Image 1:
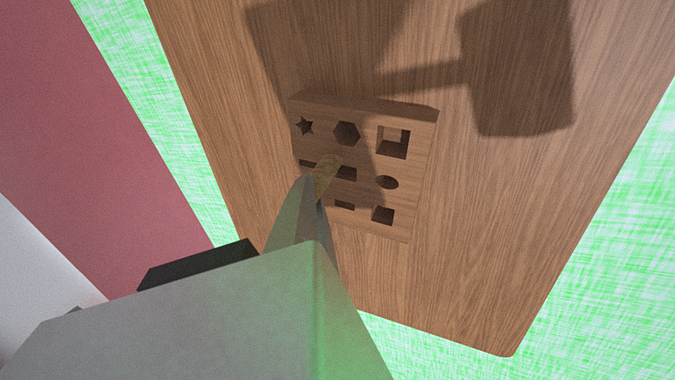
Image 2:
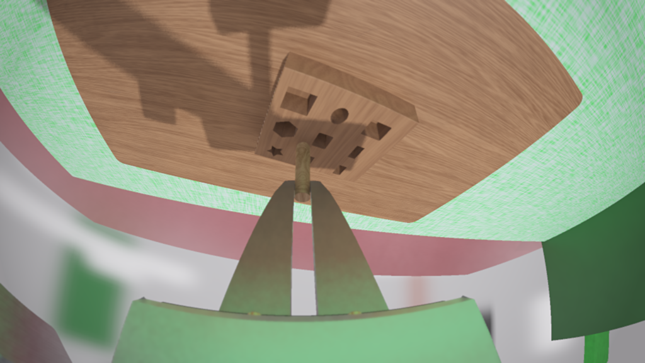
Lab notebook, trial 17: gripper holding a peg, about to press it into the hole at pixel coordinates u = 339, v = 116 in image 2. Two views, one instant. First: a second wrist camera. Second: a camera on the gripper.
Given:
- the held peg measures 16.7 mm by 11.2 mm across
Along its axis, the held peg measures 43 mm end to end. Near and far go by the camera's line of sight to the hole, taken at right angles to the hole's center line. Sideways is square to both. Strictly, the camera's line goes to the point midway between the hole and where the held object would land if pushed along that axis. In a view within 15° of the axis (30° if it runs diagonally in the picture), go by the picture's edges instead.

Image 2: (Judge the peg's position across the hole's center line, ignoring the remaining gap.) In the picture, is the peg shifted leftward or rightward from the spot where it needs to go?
It's shifted leftward.
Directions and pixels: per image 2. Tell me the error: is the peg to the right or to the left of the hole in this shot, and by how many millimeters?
To the left, 24.8 millimeters
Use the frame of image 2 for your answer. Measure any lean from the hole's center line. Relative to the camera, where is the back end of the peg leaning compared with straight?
Away from the camera
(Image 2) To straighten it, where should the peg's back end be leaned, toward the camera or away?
It should be leaned toward the camera.
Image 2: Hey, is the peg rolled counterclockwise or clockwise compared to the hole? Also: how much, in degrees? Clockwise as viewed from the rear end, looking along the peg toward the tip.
counterclockwise, 18°
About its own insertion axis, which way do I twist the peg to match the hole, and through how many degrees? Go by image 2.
Clockwise, through 18 degrees.
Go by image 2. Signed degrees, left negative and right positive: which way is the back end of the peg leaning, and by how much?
+6°
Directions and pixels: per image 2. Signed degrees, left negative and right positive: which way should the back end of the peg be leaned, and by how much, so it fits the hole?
-6°
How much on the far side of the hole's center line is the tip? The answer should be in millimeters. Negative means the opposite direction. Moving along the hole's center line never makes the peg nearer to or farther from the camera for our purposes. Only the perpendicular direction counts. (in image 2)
+31.9
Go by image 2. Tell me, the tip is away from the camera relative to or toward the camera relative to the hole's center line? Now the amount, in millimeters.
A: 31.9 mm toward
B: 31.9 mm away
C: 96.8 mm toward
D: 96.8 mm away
B
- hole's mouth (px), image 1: [386, 182]
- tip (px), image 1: [332, 160]
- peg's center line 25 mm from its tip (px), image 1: [316, 182]
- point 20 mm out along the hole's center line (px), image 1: [378, 199]
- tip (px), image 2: [303, 148]
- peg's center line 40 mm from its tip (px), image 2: [302, 194]
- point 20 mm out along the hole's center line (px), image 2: [338, 137]
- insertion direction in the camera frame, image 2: [0.06, -0.86, 0.50]
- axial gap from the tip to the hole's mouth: 7.1 mm
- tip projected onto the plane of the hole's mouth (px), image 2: [304, 141]
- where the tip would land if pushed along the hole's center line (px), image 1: [336, 155]
